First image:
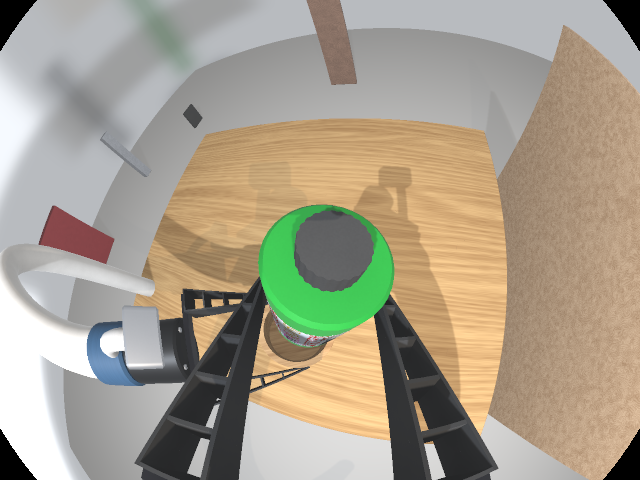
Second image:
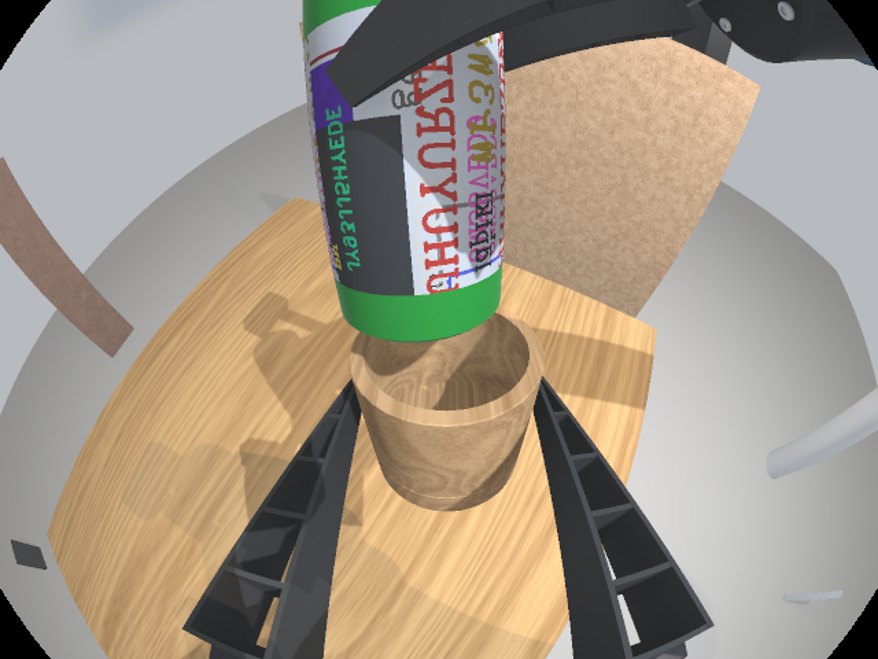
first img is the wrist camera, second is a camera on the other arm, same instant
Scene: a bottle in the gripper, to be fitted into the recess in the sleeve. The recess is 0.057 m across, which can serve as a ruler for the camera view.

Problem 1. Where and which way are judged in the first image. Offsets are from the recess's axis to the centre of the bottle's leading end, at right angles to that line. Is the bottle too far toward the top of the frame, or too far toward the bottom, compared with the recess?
Too far toward the top
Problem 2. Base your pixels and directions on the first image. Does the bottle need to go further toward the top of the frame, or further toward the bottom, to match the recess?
Further toward the bottom
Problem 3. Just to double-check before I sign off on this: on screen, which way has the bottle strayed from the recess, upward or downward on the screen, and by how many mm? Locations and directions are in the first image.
Upward, 11.7 mm
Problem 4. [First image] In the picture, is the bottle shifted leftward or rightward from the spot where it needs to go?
It's shifted rightward.
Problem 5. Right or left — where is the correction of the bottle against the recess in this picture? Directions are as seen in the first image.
Left
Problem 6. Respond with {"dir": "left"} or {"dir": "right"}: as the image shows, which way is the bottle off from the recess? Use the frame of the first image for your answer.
{"dir": "right"}
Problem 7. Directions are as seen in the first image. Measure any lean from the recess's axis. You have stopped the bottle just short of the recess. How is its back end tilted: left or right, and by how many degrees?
Right, 1.6°
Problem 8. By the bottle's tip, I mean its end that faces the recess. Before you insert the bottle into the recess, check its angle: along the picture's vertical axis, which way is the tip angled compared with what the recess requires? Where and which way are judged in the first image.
Down
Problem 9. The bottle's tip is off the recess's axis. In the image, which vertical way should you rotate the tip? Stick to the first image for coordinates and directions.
Up
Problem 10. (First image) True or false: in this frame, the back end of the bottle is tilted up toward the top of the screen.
True
